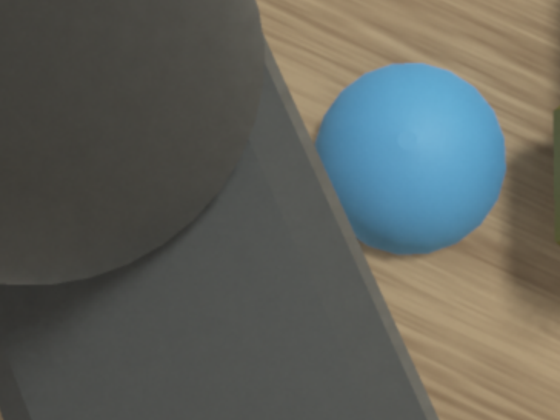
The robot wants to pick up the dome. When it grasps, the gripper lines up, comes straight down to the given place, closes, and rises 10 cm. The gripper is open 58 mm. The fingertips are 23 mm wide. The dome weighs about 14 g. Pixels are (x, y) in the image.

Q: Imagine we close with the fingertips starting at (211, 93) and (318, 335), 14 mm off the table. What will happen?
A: The fingers miss it, and close on air.
